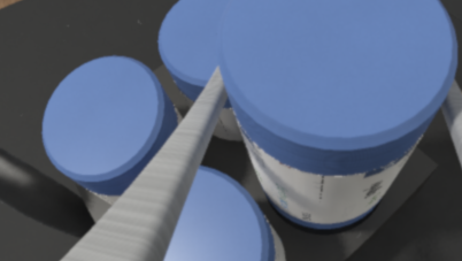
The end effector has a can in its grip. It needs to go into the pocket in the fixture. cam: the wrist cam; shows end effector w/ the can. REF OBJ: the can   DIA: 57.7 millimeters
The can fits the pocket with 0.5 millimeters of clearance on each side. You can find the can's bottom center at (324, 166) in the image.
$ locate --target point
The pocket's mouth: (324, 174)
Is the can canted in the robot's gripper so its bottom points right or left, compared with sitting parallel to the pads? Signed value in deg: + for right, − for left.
-2
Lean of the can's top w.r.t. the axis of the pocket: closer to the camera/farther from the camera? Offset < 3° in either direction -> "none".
none
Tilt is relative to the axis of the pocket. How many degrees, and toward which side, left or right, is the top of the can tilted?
2 degrees, right
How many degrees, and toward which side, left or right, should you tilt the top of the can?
2 degrees, left
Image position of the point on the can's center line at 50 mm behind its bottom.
(329, 121)
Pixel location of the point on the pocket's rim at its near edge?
(325, 234)
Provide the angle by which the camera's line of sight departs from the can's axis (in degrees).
18°
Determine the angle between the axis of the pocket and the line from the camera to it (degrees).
18°
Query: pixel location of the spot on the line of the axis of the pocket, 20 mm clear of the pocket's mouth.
(324, 160)
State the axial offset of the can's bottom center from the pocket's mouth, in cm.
1.2 cm
